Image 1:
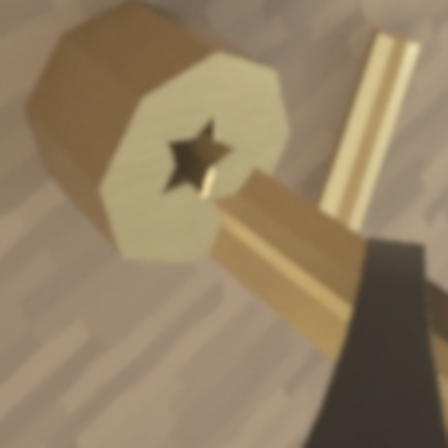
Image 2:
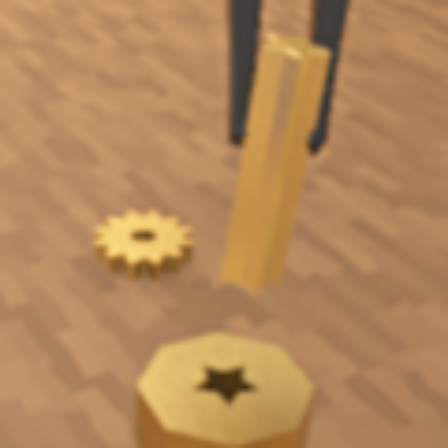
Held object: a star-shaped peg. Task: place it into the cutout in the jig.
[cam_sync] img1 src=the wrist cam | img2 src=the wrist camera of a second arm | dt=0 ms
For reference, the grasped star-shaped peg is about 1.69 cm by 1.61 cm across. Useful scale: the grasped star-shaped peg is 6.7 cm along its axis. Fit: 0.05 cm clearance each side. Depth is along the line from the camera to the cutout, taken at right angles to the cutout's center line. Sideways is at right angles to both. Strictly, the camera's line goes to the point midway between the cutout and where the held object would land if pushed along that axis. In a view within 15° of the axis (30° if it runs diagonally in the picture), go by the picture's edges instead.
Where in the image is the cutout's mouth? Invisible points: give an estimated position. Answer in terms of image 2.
(226, 382)
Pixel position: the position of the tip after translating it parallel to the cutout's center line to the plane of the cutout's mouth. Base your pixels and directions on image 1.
(163, 146)
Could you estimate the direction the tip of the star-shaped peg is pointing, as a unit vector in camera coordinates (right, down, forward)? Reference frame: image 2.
[-0.11, 0.84, 0.52]
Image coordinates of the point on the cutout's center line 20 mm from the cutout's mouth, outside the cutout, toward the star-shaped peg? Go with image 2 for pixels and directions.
(230, 325)
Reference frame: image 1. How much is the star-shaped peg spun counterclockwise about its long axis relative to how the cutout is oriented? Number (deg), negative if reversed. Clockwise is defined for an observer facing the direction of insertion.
4
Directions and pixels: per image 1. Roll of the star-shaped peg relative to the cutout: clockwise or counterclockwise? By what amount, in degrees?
Counterclockwise, 4 degrees
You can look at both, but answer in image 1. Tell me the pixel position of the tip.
(240, 213)
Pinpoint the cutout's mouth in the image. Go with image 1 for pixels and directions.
(197, 159)
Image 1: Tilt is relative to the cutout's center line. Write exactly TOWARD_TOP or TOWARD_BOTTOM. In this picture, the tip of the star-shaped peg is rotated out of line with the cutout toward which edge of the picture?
TOWARD_BOTTOM
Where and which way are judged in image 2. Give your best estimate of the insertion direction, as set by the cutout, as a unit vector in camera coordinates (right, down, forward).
[-0.02, 0.83, 0.56]
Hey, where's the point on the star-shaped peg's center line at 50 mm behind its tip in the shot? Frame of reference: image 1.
(429, 351)
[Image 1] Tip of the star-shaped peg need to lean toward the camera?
Yes
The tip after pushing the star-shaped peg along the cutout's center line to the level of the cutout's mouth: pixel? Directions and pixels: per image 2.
(241, 361)
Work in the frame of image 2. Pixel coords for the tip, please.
(248, 277)
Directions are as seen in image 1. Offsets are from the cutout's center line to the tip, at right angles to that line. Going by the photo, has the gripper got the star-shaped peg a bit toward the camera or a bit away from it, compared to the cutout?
A bit toward the camera, 10 mm.
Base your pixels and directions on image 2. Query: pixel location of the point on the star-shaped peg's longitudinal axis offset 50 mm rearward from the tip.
(281, 108)
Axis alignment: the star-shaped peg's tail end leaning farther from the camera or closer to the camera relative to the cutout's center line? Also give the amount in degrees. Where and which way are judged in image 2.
Farther, 3 degrees
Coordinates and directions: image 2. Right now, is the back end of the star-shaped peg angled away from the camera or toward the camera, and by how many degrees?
Away from the camera, 3 degrees
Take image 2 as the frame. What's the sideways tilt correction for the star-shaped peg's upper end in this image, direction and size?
Left, 5°
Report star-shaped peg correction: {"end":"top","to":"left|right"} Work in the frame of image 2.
{"end":"top","to":"left"}
